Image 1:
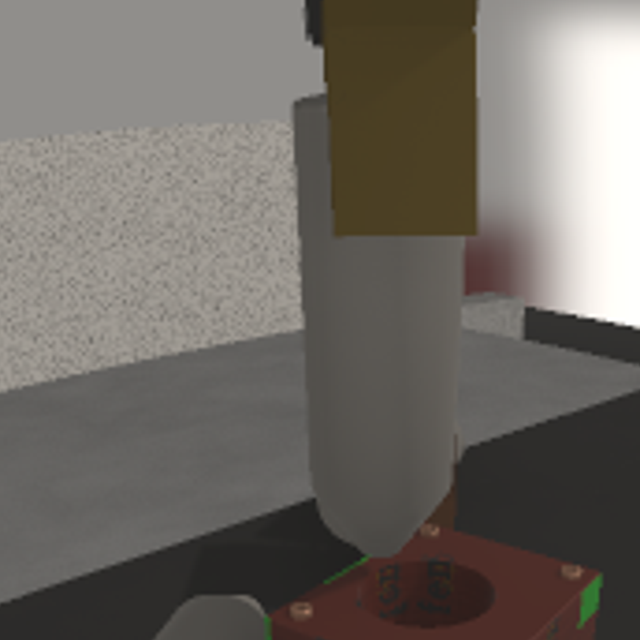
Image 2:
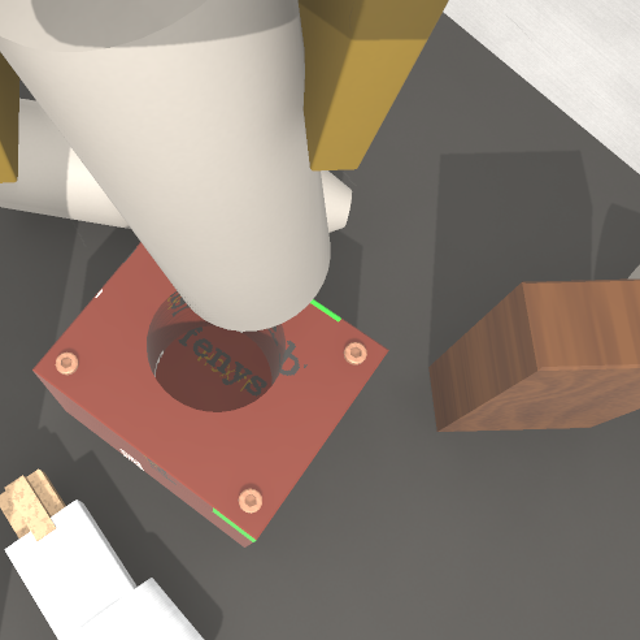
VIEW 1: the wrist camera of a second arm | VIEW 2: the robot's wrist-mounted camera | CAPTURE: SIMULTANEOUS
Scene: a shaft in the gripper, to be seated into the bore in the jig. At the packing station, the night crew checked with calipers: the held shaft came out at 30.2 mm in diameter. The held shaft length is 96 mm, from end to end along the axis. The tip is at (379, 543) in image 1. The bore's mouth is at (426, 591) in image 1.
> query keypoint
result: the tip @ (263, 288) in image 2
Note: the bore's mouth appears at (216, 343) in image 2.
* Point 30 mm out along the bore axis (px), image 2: (219, 291)
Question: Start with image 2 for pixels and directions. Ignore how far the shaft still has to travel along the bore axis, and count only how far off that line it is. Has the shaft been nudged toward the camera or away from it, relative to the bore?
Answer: Away from it
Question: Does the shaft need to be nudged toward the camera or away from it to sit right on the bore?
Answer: Toward it
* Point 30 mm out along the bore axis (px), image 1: (427, 461)
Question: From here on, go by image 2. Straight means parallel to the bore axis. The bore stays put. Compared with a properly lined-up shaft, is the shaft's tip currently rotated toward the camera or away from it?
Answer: The tip is rotated 4° away from the camera.
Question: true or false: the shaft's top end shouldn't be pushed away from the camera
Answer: false
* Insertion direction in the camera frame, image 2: [0.00, 0.30, 0.95]
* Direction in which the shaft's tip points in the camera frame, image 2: [0.23, 0.27, 0.94]
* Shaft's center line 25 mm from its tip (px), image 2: (243, 240)
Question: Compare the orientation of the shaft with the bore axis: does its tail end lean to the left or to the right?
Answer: Left
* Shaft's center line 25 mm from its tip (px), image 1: (381, 448)
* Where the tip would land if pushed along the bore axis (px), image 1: (380, 571)
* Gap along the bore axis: 6.9 mm
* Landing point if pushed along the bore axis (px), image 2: (260, 300)
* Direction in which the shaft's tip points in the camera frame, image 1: [0.05, 0.80, 0.60]
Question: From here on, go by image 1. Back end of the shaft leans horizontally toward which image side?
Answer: Right
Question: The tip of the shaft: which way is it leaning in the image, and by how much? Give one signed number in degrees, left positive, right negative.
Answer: 2°
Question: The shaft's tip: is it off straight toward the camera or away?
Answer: Away, by 13°.
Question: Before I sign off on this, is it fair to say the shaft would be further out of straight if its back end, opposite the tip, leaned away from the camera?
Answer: No
